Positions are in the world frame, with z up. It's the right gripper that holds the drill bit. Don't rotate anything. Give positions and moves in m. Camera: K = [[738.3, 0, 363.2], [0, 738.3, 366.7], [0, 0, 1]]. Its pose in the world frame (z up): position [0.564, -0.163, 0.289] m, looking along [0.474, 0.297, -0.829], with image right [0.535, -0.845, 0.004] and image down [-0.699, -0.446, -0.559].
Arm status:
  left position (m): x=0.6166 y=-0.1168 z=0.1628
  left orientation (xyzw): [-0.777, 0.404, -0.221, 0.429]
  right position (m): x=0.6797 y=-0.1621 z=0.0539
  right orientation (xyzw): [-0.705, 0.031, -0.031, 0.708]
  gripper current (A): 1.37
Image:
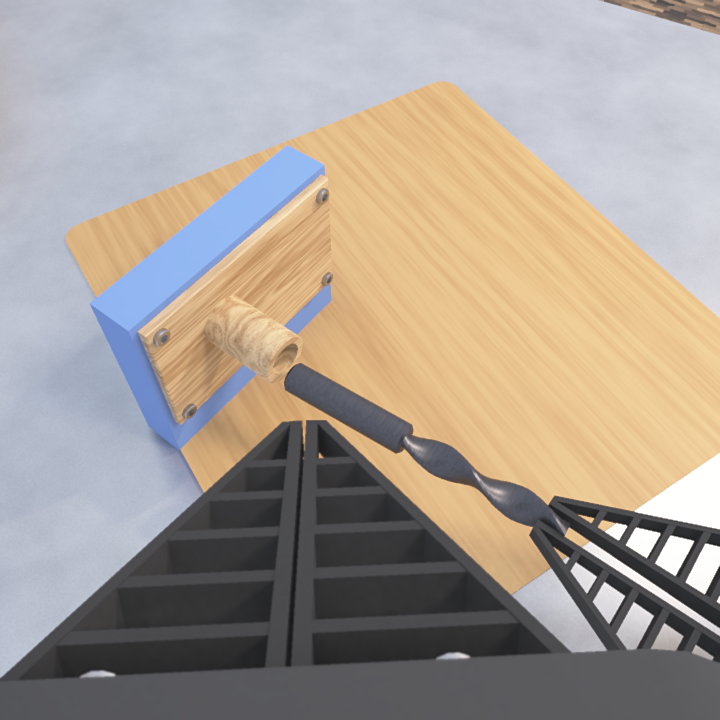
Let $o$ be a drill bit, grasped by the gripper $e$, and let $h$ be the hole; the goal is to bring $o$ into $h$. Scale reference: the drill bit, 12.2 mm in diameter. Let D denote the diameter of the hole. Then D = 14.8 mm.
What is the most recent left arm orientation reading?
[-0.777, 0.404, -0.221, 0.429]

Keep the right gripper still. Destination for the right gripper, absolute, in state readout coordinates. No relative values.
x=0.6797 y=-0.1621 z=0.0539
